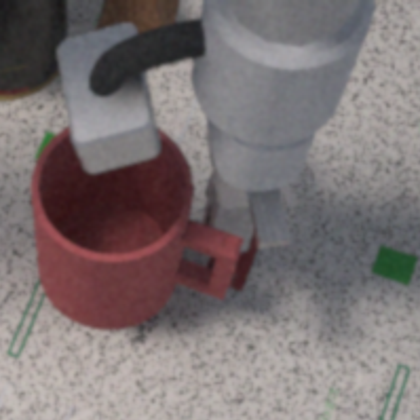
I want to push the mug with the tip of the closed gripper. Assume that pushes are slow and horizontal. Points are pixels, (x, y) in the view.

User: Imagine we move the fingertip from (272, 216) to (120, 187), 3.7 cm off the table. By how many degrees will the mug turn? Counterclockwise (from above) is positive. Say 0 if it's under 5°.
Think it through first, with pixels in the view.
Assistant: In the view, it goes mostly left.
The center of mass is at (120, 238).
The push's line passes above the center of mass.
Pushing left, above the center of mass, turns it counterclockwise.
Answer: 36
